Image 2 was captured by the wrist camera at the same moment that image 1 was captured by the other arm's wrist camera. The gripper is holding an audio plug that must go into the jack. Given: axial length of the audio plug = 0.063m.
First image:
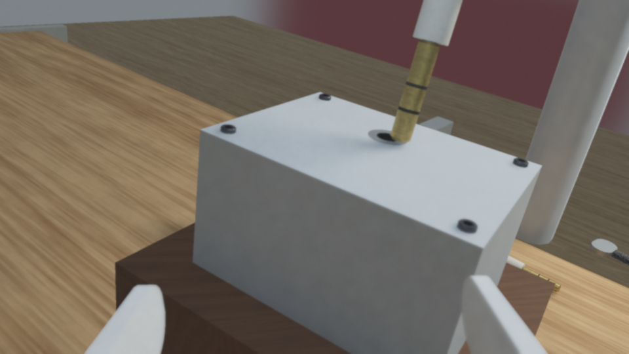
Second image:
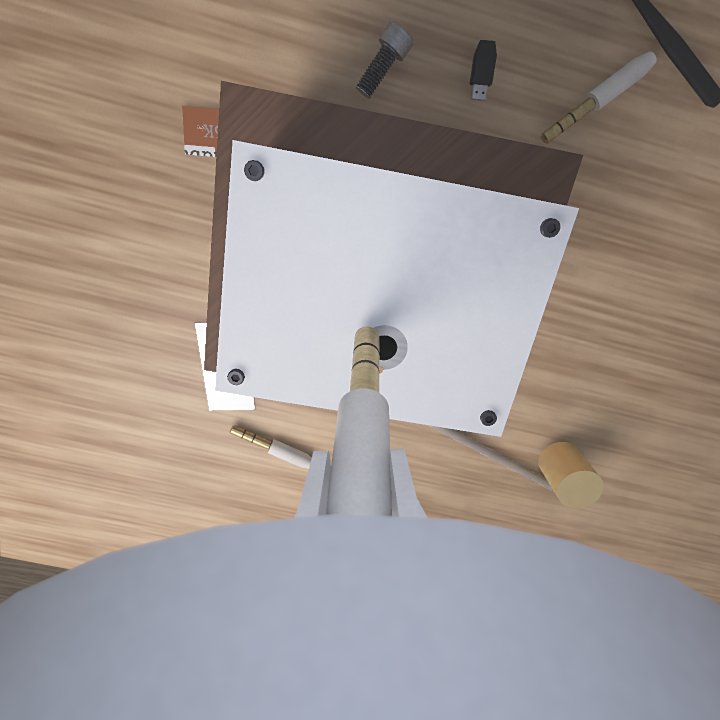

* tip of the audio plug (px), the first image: [399, 140]
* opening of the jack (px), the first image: [387, 137]
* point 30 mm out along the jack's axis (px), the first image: [409, 40]
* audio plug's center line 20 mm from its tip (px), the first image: [419, 75]
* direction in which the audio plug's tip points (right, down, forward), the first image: [-0.25, 0.93, 0.27]
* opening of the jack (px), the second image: [383, 347]
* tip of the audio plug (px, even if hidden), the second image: [367, 335]
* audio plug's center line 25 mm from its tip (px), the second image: [364, 393]
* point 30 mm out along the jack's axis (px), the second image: [391, 398]
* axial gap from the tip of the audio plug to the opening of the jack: 1.4 mm
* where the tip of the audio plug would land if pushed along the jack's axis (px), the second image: [367, 333]
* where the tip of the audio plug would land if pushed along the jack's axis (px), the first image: [398, 144]

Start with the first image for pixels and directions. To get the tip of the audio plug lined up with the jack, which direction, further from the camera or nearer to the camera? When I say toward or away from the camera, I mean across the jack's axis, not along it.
further

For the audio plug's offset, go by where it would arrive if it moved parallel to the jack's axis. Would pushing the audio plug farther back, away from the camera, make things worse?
No

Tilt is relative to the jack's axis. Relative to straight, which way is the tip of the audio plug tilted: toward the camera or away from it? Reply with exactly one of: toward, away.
toward

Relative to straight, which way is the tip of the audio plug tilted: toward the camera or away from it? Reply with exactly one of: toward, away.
toward

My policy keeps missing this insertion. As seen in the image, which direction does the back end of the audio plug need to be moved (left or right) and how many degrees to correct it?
Left, 4 degrees

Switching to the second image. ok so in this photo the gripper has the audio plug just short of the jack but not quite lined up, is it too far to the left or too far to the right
too far to the left

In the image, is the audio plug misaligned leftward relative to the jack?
Yes
